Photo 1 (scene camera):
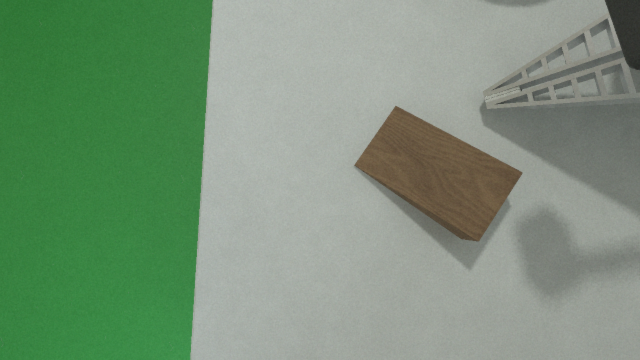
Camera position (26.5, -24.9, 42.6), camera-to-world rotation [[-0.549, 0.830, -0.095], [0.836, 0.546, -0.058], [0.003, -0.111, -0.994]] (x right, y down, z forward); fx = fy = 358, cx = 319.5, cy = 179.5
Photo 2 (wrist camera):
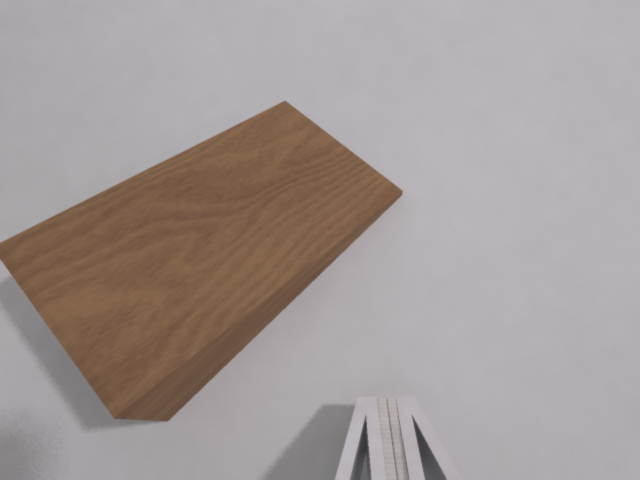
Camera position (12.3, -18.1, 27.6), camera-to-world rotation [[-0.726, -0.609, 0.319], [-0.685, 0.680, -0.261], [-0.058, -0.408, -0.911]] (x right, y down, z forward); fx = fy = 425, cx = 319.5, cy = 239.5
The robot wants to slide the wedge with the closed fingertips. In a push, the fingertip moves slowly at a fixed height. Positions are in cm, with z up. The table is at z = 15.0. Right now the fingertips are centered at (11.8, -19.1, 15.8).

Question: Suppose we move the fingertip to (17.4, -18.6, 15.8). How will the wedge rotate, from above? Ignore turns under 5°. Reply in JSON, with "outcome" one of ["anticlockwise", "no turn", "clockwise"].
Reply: {"outcome": "no turn"}

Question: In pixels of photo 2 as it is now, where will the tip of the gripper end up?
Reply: (228, 286)

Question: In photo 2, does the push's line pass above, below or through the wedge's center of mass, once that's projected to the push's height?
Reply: Through it
